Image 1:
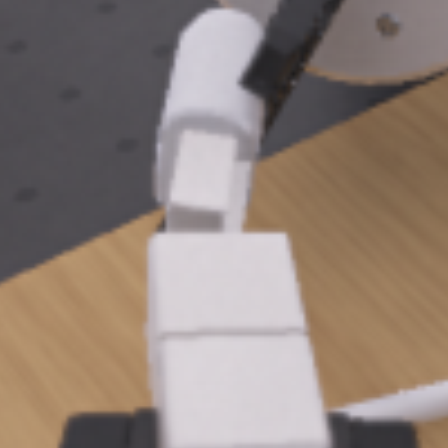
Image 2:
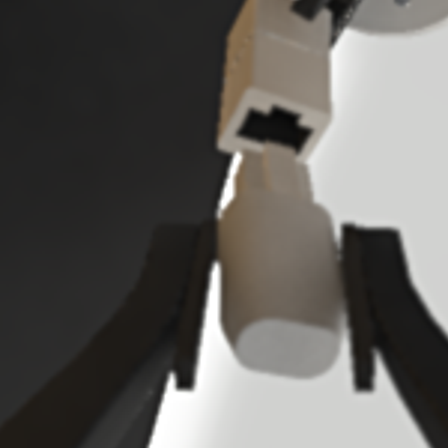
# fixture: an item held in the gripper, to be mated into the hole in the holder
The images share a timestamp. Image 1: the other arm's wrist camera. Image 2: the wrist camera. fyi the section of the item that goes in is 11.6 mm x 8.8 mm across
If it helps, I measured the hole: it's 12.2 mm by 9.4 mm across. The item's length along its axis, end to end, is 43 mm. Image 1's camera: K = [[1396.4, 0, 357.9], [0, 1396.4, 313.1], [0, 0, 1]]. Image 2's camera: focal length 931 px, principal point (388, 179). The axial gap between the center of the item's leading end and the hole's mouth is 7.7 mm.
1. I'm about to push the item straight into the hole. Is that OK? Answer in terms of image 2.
Not yet. Swing the item's back end 5 degrees to the left and 10 degrees away from the viewer, pivoting on its leading end. Twist it 3 degrees clockwise, as seen from its back end. Shift the item 0.6 mm to the right and 2.0 mm toward the viewer. Then slide it straight in.

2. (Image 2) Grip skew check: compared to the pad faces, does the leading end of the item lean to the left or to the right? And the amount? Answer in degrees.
left, 5 degrees
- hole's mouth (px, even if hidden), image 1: (215, 287)
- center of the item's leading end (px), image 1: (192, 244)
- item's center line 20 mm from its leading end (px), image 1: (209, 147)
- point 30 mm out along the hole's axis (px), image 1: (194, 138)
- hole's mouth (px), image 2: (274, 132)
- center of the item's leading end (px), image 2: (269, 170)
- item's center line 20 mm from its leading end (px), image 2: (277, 243)
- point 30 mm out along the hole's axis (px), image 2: (269, 262)
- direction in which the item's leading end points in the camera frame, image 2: [-0.16, -0.57, 0.81]
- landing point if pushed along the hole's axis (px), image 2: (271, 140)
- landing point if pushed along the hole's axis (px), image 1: (197, 287)

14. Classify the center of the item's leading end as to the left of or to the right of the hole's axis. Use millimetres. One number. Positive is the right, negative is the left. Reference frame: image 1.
-2.0

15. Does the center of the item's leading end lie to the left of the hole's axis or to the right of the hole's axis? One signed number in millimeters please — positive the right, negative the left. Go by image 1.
-2.0
